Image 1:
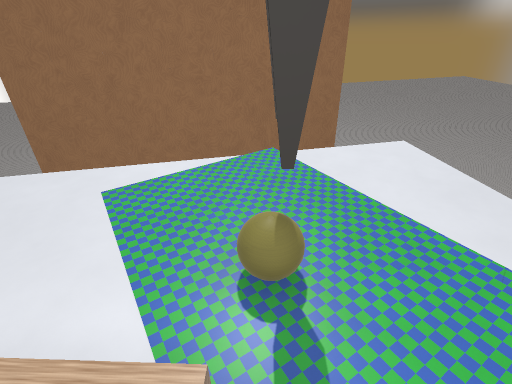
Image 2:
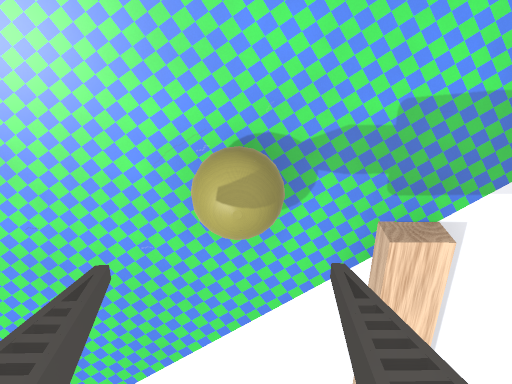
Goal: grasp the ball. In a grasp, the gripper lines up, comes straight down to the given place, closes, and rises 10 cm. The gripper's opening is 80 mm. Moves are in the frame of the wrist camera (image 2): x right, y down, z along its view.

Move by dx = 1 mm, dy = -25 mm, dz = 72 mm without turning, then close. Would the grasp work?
Yes.
